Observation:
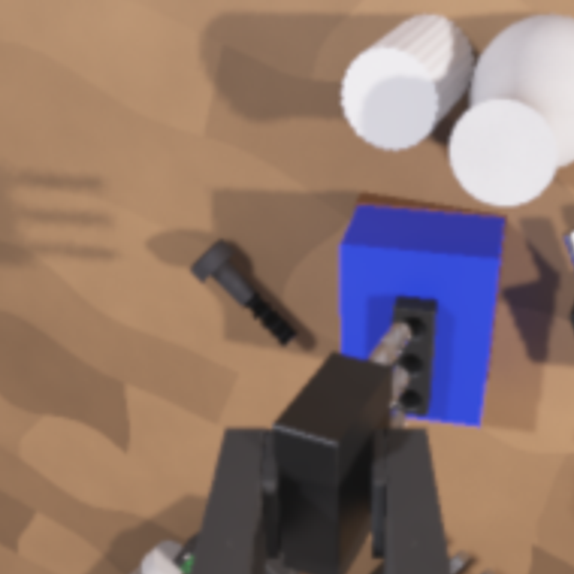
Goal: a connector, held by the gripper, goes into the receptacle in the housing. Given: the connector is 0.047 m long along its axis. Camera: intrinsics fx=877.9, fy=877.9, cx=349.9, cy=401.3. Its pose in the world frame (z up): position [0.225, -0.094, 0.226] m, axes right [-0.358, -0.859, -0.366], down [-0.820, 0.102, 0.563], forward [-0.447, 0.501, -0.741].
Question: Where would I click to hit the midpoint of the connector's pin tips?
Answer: [399, 376]
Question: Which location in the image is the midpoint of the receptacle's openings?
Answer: [410, 365]
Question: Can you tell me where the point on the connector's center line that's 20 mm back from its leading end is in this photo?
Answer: [364, 427]
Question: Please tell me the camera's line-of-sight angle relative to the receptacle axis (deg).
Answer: 35
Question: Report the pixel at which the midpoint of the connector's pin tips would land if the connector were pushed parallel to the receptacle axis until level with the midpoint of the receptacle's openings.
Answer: [420, 297]
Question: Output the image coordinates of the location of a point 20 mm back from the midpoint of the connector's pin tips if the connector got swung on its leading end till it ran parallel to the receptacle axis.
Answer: [384, 430]
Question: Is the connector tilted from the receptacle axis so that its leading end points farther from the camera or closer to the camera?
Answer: Closer
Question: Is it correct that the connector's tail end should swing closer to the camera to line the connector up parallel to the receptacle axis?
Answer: Yes
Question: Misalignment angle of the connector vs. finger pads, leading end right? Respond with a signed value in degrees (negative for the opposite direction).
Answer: 24
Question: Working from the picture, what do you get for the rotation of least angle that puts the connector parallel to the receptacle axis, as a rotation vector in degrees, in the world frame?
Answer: [12, -5, 0]
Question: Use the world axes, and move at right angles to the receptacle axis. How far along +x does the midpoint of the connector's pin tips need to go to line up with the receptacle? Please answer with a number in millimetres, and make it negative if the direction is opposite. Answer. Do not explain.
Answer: -19.3
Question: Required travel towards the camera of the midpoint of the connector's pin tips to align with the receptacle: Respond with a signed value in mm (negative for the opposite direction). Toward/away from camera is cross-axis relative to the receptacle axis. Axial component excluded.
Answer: -21.6
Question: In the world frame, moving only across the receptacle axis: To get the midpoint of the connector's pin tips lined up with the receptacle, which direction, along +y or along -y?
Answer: +y
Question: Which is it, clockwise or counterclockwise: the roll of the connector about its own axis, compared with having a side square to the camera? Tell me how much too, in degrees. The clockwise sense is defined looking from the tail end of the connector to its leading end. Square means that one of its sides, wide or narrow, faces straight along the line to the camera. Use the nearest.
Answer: 26° counterclockwise
